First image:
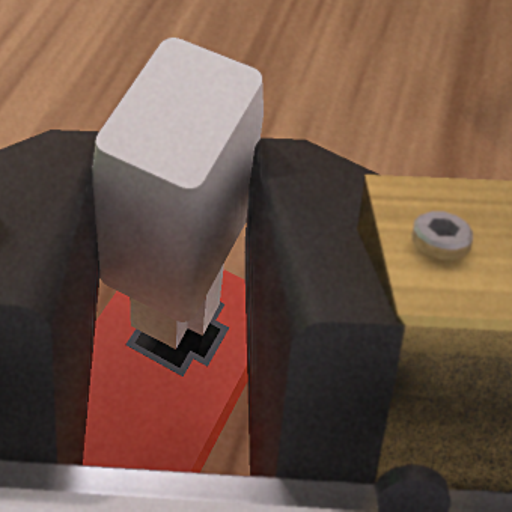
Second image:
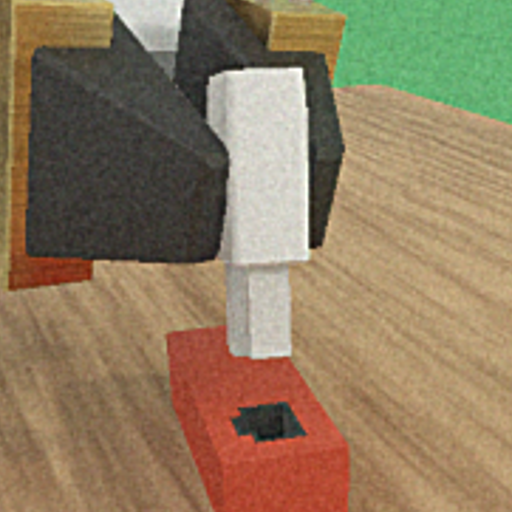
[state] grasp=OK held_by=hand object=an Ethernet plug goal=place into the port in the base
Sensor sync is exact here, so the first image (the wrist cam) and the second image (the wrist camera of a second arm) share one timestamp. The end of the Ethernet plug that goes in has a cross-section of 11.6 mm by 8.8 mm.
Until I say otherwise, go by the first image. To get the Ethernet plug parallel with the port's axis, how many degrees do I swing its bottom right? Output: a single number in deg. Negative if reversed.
-5
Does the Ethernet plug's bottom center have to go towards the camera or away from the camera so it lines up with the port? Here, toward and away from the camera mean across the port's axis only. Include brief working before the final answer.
The first image: bottom at (173, 302), port at (176, 324)
The second image: bottom at (263, 351), port at (271, 421)
Let g be the gap along the axis, d the offset away from the first image's camera, and s the offset to the right in the first image
s ≈ -1.1 mm
In the first image it looks 2.6 mm out along the axis: 0.57 g + 0.82 d + 0.01 s = 2.6
In the second image it looks 11.8 mm out along the axis: 0.9 g - 0.39 d - 0.21 s = 11.8
Solving: g = 10.9 mm, d = -4.4 mm
Final answer: away
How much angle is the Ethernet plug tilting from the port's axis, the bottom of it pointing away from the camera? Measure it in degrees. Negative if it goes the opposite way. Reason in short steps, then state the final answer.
If it were straight, the Ethernet plug would be seen about 36° from end-on
It's seen about 26° from end-on
Its upper end leans 36 - 26 = 10° towards the camera, so its bottom points away from the camera
Final answer: +10
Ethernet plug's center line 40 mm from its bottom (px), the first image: (180, 124)
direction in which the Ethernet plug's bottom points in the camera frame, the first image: [0.04, 0.64, 0.77]
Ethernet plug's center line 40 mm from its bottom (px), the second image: (254, 92)
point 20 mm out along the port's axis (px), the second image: (268, 309)
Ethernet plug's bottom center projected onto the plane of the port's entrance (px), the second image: (265, 410)
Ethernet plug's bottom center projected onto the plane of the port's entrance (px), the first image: (162, 347)
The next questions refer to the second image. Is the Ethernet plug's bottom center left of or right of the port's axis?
left
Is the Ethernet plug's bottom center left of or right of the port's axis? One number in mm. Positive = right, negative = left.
-1.0
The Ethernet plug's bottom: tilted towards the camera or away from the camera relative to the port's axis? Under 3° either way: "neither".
towards
